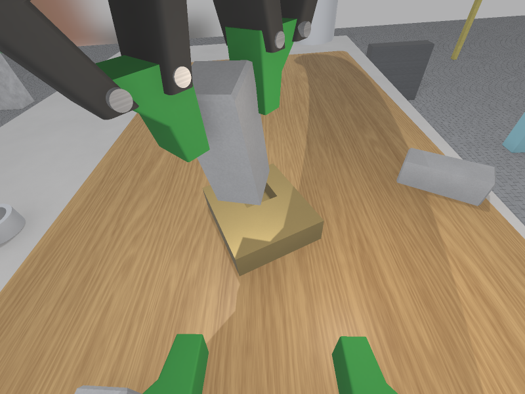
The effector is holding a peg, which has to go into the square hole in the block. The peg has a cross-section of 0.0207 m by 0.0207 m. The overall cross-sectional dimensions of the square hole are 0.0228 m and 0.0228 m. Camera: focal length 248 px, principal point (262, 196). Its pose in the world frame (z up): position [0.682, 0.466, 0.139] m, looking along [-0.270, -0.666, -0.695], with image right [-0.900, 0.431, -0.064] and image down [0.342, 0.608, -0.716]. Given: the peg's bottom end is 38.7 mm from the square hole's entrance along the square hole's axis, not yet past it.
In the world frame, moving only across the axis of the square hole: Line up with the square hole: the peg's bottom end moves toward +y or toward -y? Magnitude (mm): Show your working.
Move to the right ≈ 5.6 mm, along [-0.95, 0.32, 0.00]
Move away from the viewer ≈ 37.2 mm, along [-0.32, -0.95, 0.00]
y: 5.6 × 0.32 + 37.2 × -0.95 = -33.5 mm
Final answer: 33.5 mm -y
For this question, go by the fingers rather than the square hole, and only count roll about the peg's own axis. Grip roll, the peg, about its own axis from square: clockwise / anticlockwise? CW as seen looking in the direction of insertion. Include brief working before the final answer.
Across its tip, its midline runs from (227, 184) to (263, 188)
Square in the fingers, that would run from (231, 178) to (259, 195)
So it's rolled about 27° anticlockwise
Final answer: Anticlockwise
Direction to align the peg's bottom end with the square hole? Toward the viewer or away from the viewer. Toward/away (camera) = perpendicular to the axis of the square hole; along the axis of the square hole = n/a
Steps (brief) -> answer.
Tip at (244, 186), square hole at (255, 191)
Gap along the axis ≈ 38.7 mm
Pushed straight in, it lands at (252, 235)
Its miss has a component of 42.1 px toward the viewer
Scale that way ≈ 1.13 px/mm
Offset = 42.1 / 1.13 = 37.3 mm
Final answer: Away
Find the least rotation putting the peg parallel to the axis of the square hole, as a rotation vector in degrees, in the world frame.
[8, -8, 0]
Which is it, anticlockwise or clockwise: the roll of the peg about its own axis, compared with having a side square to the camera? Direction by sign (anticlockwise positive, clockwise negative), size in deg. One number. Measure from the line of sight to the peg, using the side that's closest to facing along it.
-28
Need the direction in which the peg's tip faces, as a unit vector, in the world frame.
[-0.14, -0.14, -0.98]
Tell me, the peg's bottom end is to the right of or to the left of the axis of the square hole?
Left
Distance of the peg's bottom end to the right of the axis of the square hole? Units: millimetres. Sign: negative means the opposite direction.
-5.6
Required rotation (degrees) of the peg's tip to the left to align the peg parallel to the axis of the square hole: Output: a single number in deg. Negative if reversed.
5
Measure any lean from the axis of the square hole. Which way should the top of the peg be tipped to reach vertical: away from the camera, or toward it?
away
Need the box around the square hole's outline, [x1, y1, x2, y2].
[234, 177, 277, 207]
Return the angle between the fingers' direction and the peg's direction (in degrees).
12
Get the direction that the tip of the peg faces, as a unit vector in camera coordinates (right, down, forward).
[0.13, 0.57, 0.81]
